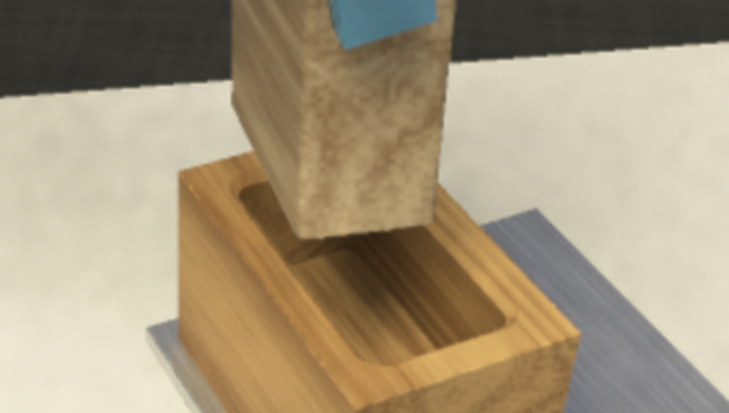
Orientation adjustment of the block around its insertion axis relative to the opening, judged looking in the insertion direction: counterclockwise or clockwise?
counterclockwise
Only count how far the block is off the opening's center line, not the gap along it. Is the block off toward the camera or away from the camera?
away from the camera
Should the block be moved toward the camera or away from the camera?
toward the camera
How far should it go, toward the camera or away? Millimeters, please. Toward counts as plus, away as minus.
+8.3 mm
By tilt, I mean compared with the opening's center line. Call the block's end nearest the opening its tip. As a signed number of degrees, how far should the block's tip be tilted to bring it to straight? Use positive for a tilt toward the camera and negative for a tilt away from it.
-7.0°
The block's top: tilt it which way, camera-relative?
Toward the camera.
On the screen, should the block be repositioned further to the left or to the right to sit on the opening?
It should be repositioned further to the right.
